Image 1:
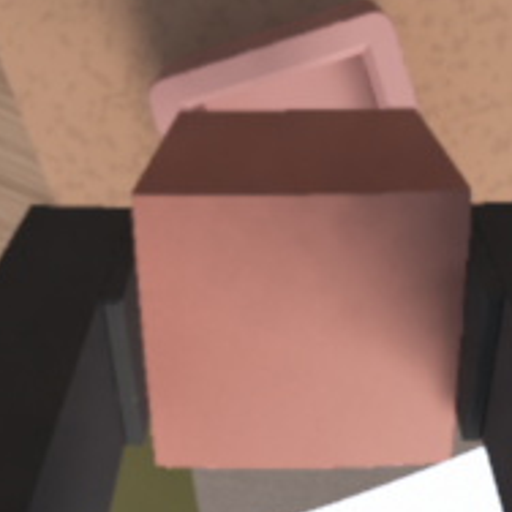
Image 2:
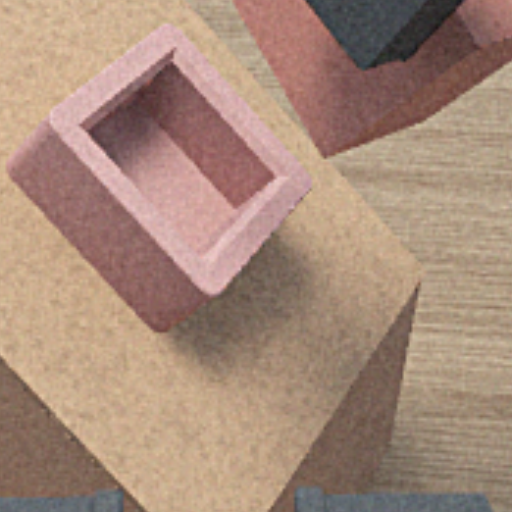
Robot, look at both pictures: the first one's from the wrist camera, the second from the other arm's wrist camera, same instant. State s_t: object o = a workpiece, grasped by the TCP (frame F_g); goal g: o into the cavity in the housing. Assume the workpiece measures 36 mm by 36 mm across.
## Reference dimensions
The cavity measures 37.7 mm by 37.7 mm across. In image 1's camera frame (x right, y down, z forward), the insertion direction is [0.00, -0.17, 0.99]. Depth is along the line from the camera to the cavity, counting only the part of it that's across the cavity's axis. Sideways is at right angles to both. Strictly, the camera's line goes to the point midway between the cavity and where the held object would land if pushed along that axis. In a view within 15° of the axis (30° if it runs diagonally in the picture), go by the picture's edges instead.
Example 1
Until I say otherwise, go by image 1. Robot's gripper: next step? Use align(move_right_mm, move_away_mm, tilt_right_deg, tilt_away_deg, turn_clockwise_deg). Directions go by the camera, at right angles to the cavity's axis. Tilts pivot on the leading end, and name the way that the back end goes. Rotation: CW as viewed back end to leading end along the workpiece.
align(1.5, 5.4, 0, 1, -17)
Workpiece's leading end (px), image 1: (298, 220)
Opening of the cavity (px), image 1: (303, 164)
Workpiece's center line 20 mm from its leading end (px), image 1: (300, 272)
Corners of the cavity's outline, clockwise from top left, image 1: (189, 109), (362, 54), (412, 216), (247, 266)
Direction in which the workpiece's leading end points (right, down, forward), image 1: [0.00, -0.15, 0.99]
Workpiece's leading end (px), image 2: (331, 63)
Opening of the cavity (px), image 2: (191, 151)
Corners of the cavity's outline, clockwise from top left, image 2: (89, 127), (176, 56), (281, 173), (206, 255)
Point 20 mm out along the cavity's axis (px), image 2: (242, 106)
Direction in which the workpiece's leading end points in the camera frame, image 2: [-0.57, 0.40, 0.72]
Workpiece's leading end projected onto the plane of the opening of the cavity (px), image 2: (207, 169)
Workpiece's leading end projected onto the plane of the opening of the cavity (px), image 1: (294, 141)
